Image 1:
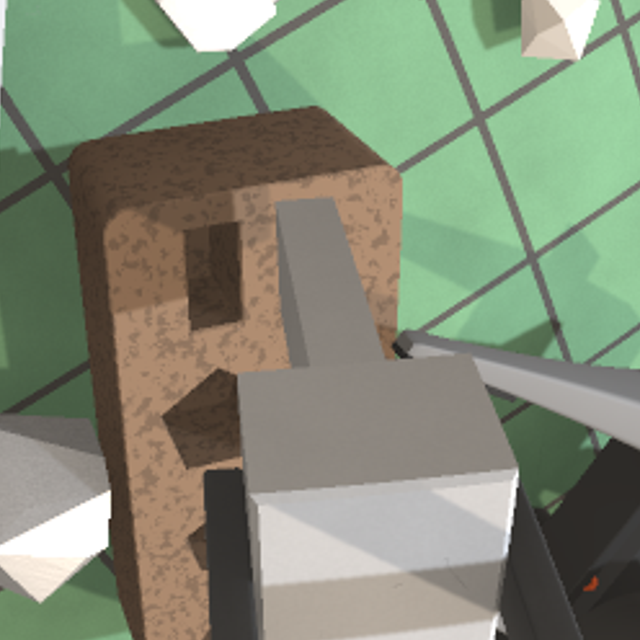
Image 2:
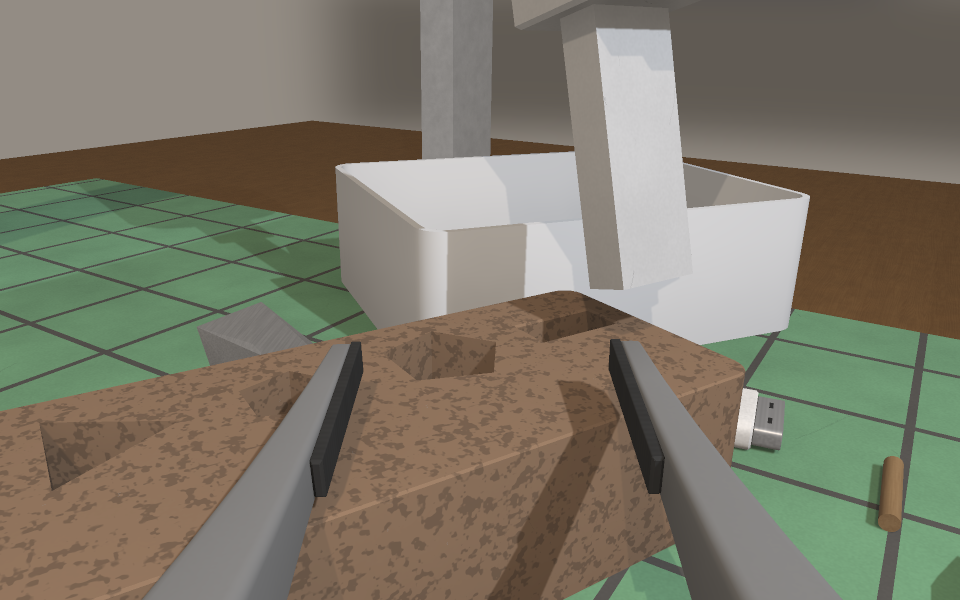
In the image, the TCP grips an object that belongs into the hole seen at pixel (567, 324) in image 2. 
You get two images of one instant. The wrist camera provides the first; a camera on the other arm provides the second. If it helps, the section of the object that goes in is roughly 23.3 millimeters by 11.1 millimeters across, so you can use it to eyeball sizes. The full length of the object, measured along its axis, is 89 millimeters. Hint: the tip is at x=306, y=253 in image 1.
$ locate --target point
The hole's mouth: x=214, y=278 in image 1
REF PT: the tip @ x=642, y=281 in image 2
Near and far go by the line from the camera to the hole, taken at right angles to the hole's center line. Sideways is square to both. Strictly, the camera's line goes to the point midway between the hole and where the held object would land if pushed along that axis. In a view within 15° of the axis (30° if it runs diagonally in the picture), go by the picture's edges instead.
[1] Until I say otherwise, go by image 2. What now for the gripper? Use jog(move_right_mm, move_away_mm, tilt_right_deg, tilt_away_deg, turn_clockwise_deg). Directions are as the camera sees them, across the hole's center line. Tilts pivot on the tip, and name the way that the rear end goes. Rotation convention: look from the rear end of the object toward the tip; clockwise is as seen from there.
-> jog(-17.3, 3.8, 10, -11, 2)
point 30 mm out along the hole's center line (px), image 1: x=263, y=353
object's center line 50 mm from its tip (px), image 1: x=342, y=404
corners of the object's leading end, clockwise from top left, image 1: x=275, y=201, x=333, y=196, x=335, y=302, x=279, y=307
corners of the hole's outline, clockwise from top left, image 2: x=516, y=326, x=587, y=308, x=617, y=322, x=544, y=341
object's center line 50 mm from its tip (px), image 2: x=620, y=66
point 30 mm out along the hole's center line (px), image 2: x=574, y=208
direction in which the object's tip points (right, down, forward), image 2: [0.13, 0.98, 0.13]
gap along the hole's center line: 14.0 mm
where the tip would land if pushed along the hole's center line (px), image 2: x=636, y=335
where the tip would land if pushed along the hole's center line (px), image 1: x=280, y=223
